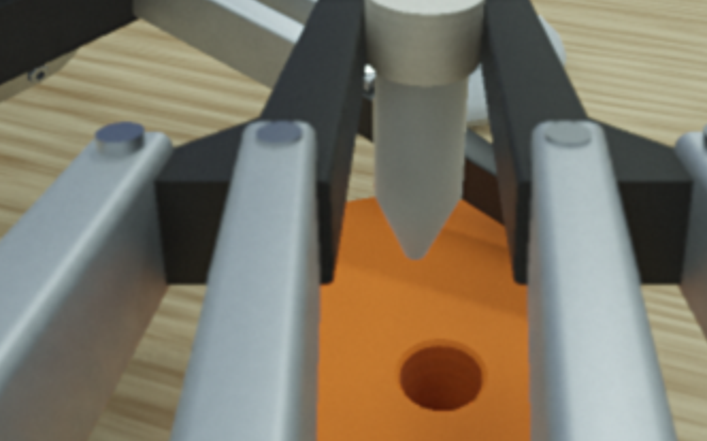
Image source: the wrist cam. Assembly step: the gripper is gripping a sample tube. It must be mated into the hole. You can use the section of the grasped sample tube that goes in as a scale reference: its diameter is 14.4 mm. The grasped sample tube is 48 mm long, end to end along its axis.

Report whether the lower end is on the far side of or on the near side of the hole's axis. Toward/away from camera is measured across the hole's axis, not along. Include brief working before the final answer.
Lower end at [415, 253], hole at [441, 373]
Gap along the axis ≈ 25.5 mm
Pushed straight in, it lands at [414, 362]
Its miss has a component of 11.2 px to the far side
Scale that way ≈ 4.33 px/mm
Offset = 11.2 / 4.33 = 2.6 mm
Final answer: Far side
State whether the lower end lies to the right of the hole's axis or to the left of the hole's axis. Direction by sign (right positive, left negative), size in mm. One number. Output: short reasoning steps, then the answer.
Lower end at [415, 253], hole at [441, 373]
Gap along the axis ≈ 25.5 mm
Pushed straight in, it lands at [414, 362]
Its miss has a component of 26.7 px left
Scale that way ≈ 5.56 px/mm
Offset = 26.7 / 5.56 = 4.8 mm
Final answer: -4.8
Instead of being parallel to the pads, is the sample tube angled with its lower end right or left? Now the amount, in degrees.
Left, 2°
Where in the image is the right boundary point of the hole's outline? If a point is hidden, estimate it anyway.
[483, 374]
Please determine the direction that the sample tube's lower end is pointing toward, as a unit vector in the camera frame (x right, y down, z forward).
[-0.03, 0.90, 0.44]
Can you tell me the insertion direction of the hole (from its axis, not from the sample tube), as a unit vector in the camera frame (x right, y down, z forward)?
[-0.01, 0.88, 0.47]
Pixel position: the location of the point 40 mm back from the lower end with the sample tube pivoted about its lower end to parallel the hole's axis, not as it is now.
[416, 42]
